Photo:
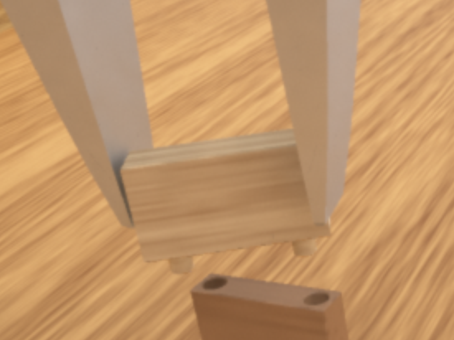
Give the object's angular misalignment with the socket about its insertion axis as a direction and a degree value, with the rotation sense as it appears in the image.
anticlockwise 30 deg
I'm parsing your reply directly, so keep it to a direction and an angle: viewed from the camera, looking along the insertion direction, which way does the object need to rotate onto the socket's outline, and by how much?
clockwise 30°
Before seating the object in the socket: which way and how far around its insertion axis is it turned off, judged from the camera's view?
counterclockwise 30°
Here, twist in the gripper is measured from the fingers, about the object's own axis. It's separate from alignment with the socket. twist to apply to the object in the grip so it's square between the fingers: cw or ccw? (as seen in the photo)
cw
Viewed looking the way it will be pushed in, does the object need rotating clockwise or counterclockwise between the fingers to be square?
clockwise
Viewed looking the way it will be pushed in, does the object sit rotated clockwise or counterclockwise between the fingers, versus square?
counterclockwise
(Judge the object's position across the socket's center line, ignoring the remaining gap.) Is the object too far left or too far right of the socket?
left
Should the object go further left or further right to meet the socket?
right
